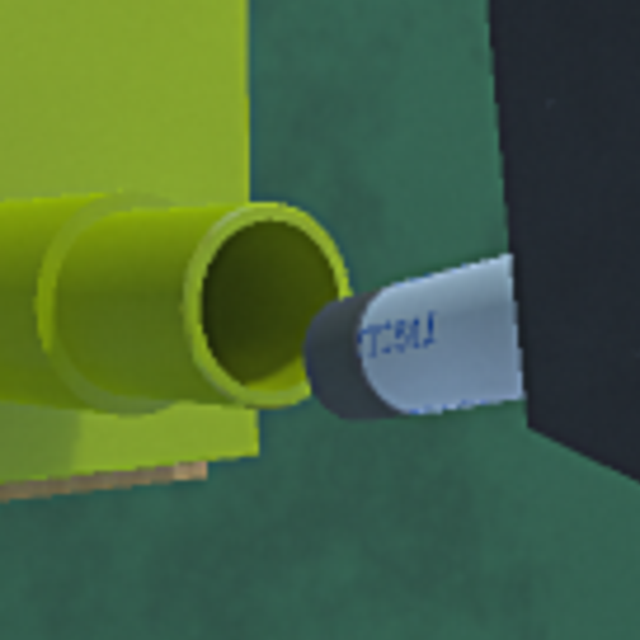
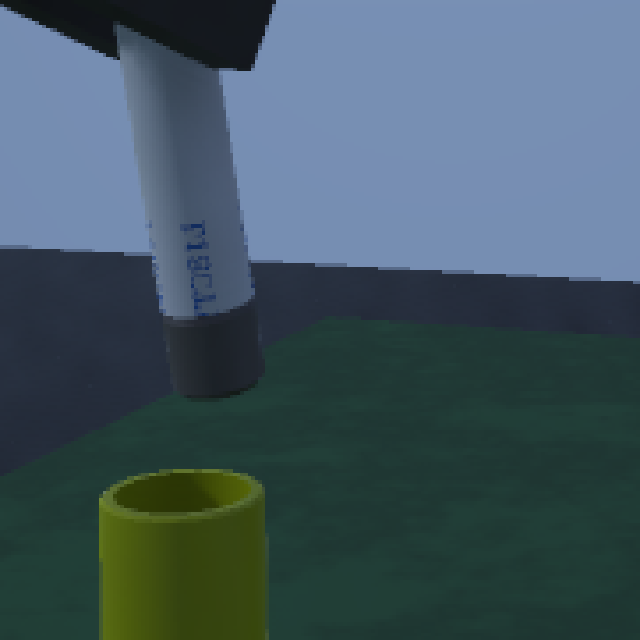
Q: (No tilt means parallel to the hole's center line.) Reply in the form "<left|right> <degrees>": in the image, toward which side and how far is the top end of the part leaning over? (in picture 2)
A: left 8

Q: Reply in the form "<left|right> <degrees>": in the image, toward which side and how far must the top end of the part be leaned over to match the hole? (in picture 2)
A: right 8

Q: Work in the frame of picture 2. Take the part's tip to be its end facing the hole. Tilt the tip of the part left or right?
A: Left

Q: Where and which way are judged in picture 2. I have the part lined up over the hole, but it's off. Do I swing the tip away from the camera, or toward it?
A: Toward the camera.

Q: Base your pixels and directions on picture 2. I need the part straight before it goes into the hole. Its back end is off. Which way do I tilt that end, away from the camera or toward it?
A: Away from the camera.

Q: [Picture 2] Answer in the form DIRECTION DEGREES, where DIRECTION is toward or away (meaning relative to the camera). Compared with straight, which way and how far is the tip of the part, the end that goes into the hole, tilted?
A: away 6

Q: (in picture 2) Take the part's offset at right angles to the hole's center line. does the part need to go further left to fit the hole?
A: yes

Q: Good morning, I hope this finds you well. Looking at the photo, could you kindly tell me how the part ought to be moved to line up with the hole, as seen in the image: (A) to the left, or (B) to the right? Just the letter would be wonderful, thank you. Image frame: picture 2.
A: A

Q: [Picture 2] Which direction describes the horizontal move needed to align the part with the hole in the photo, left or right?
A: Left
